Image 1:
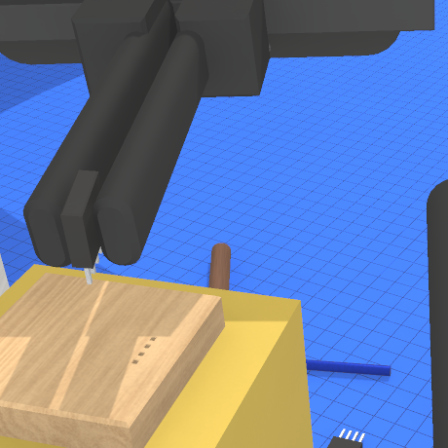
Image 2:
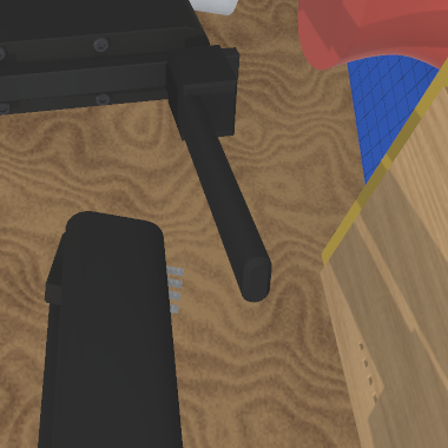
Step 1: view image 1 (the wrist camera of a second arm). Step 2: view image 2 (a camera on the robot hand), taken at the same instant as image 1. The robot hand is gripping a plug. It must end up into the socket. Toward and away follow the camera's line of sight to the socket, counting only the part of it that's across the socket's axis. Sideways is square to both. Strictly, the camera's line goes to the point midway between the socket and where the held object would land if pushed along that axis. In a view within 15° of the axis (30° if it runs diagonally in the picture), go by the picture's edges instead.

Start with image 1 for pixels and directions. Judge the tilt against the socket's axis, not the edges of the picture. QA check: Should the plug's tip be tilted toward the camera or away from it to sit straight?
The tip should be tilted 14.8° toward the camera.
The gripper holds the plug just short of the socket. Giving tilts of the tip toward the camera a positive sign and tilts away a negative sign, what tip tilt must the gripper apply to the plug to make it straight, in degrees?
+14.8°
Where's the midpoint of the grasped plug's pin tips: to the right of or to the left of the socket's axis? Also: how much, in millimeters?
5.7 mm left
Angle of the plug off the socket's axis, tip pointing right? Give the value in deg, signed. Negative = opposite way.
-0.8
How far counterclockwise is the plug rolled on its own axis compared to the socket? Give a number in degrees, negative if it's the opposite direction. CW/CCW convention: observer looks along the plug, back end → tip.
13.9
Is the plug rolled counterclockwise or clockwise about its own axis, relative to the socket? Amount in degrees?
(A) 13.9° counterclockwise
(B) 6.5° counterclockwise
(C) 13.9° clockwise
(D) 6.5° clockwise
A
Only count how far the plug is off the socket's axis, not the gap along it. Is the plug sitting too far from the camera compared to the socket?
No
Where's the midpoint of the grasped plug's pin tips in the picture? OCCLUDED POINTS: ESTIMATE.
(95, 267)
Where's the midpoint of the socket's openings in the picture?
(144, 349)
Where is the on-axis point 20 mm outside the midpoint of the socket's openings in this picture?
(128, 268)
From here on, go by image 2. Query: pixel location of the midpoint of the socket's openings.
(367, 371)
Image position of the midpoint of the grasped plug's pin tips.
(181, 290)
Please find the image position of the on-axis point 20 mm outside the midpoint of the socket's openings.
(230, 358)
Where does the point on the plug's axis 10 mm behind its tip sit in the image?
(112, 277)
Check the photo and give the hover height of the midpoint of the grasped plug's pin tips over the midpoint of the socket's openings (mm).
26.4
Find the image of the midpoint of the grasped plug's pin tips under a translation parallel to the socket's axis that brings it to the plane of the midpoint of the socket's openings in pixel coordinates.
(352, 308)
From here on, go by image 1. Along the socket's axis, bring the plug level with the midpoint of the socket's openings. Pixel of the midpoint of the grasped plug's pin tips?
(119, 379)
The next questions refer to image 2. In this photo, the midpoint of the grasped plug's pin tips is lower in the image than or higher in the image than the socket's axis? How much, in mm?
8.3 mm higher
